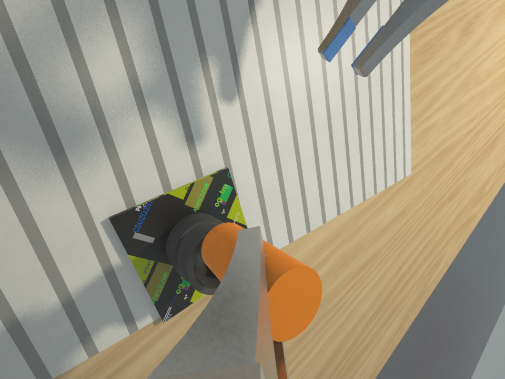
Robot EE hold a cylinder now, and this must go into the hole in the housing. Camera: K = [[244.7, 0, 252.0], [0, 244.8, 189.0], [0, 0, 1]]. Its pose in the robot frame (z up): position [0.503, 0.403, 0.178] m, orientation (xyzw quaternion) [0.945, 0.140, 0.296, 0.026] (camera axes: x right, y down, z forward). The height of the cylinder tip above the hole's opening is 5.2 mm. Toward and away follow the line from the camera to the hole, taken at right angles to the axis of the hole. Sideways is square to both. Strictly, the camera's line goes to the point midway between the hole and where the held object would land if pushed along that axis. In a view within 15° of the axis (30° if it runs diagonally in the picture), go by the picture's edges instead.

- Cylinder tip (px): (225,246)
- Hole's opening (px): (220,262)
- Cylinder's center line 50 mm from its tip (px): (272,286)
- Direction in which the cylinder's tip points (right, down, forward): [-0.51, -0.15, 0.85]
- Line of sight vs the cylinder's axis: 33 degrees
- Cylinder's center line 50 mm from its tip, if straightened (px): (277,283)
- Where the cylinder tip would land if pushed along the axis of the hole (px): (221,244)
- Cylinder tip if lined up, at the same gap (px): (223,265)
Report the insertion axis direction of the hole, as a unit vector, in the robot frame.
[0.00, 0.00, -1.00]
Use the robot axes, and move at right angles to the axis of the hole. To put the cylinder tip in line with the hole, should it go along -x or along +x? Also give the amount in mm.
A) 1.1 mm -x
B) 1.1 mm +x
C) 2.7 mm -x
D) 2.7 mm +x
D
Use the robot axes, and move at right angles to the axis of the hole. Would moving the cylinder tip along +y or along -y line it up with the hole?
-y
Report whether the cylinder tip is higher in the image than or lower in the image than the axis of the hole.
Higher
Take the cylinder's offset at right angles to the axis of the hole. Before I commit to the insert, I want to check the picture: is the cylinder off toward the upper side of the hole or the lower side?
It's off toward the upper side in the picture.
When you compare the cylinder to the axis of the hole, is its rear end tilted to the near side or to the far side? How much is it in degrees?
Near side, 1 degree
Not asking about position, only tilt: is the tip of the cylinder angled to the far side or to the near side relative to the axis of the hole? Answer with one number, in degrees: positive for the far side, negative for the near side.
1
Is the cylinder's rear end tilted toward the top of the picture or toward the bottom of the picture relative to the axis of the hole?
Down
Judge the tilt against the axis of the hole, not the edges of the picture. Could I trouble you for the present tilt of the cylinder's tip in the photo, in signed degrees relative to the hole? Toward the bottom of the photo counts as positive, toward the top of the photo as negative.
-2°
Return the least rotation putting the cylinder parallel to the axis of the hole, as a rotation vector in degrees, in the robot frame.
[-2, 2, 0]
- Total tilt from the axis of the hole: 3 degrees
